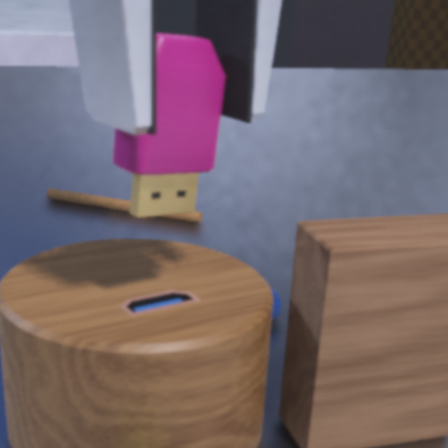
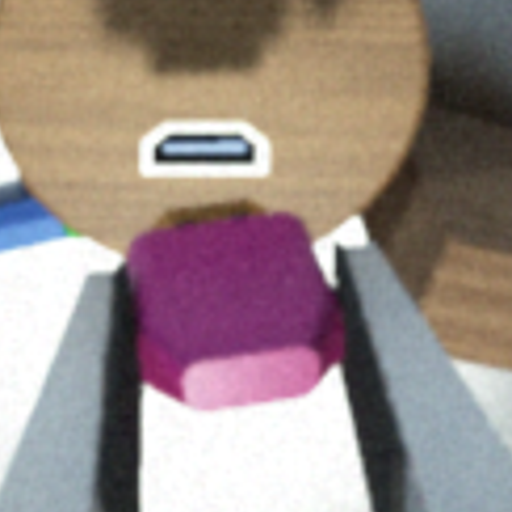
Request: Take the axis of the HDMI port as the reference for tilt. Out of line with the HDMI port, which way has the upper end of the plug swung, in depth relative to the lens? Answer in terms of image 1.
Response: Away from the lens

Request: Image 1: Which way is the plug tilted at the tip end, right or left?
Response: Left
